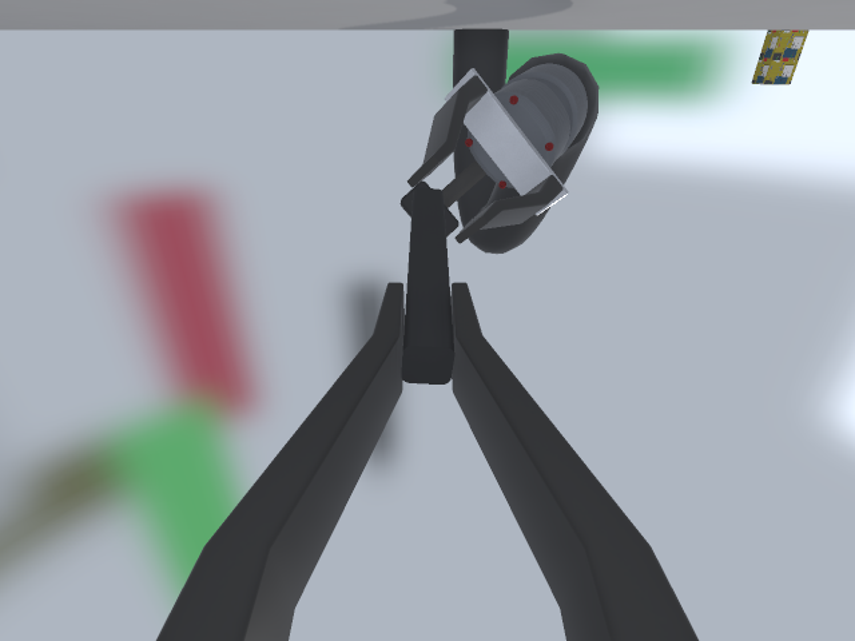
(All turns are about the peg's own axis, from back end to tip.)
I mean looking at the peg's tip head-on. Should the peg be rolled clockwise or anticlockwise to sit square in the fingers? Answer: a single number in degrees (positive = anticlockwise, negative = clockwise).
-5

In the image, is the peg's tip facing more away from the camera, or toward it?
away
